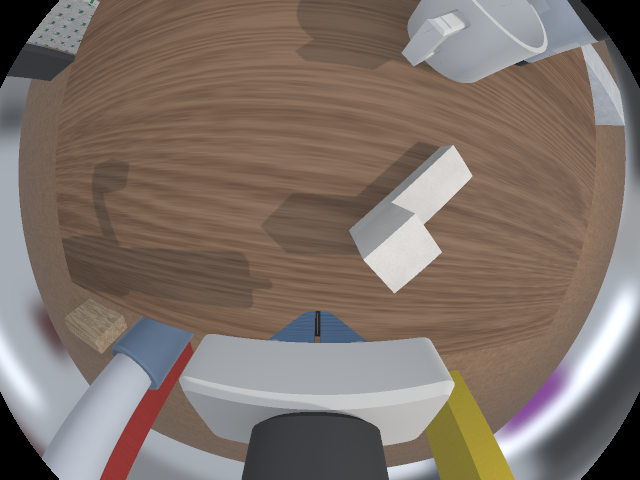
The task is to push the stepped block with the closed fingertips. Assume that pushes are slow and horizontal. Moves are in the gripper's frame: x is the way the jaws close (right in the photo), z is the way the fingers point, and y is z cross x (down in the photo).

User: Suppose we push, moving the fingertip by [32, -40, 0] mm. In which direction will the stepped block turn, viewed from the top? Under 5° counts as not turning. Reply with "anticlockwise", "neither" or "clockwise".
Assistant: neither
